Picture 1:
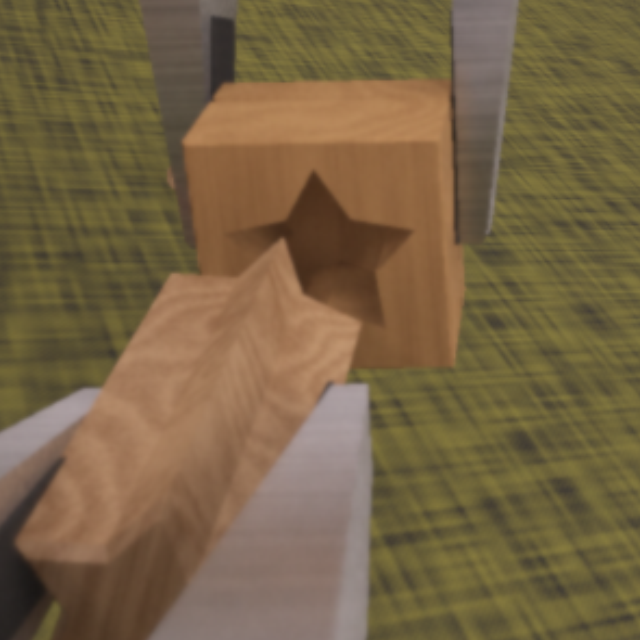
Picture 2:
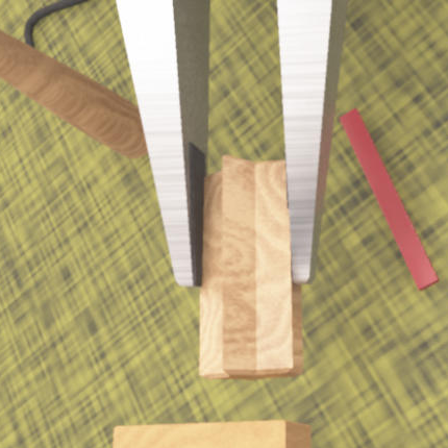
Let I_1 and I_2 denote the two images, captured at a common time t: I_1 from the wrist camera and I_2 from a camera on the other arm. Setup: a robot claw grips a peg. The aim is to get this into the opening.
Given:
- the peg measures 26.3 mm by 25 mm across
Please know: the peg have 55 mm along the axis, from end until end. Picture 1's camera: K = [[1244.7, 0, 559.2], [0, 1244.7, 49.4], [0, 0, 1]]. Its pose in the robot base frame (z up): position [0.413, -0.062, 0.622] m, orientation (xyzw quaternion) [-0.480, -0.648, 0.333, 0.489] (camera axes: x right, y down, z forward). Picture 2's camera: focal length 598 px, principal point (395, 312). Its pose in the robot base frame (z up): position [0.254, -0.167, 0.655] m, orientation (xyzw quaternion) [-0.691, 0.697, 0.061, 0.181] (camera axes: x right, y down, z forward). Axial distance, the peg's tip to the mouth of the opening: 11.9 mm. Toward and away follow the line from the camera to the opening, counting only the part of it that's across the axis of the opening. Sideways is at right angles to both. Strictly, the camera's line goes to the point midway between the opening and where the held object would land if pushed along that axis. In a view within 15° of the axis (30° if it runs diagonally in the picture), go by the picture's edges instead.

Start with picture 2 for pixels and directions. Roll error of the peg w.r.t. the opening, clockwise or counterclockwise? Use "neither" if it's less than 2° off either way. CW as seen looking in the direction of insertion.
clockwise

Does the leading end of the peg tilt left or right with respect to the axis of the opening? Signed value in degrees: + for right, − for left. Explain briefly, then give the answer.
Leading end at (254, 377)
50 mm back along its center line: (252, 190)
If it were straight, that would be at (256, 192)
The difference has a component of 4.2 px left
At about 3.82 px/mm, that's 4.2 / 3.82 = 1.1 mm
Its back end leans asin(1.1 / 50) = 1° that way, so its leading end points right
=> 1

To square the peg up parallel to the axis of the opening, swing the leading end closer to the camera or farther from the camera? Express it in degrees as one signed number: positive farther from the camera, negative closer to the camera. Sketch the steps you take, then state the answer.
Leading end at (254, 377)
50 mm back along its center line: (252, 190)
If it were straight, that would be at (256, 192)
The difference has a component of 2.2 px closer to the camera
At about 1.51 px/mm, that's 2.2 / 1.51 = 1.5 mm
Its back end leans asin(1.5 / 50) = 2° that way, so its leading end points farther from the camera
=> -2
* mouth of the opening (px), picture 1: (322, 259)
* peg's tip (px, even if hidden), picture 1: (261, 320)
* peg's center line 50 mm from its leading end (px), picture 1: (152, 578)
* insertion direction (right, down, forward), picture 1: [0.00, -0.34, 0.94]
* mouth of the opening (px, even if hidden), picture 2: (225, 425)
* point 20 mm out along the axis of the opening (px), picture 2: (226, 344)
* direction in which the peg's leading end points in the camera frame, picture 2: [0.05, 0.98, -0.18]
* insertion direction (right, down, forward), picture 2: [0.04, 0.98, -0.21]
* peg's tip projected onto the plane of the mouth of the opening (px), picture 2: (253, 424)
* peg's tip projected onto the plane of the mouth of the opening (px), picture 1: (280, 276)

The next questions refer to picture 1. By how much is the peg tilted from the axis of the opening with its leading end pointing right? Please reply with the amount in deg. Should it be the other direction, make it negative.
0
